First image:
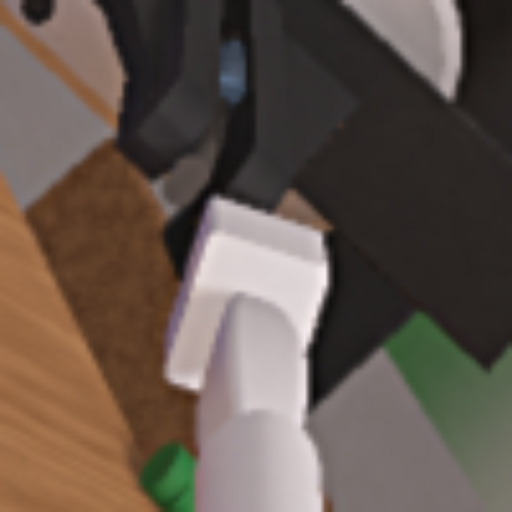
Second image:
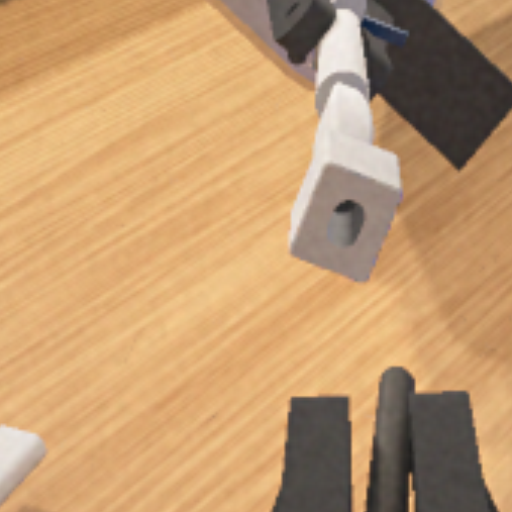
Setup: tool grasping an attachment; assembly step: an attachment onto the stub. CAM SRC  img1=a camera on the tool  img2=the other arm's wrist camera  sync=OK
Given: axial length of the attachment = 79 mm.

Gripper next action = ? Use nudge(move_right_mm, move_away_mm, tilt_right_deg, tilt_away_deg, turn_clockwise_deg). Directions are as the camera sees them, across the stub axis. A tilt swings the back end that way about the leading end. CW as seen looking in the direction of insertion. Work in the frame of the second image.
nudge(7.5, 1.3, 7, -2, 24)

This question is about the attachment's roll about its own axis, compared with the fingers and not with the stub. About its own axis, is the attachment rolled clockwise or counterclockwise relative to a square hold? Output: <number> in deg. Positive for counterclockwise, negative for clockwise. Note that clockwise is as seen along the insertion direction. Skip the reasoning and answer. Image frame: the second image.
-21
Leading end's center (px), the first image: (245, 282)
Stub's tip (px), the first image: (185, 180)
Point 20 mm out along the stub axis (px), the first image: (161, 233)
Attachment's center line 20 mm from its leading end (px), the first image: (251, 390)
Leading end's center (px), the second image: (345, 224)
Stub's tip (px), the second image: (397, 393)
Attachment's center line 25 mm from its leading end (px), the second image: (343, 124)
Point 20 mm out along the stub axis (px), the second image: (409, 263)
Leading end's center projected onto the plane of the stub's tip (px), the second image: (317, 362)
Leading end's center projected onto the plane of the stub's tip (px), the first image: (260, 215)
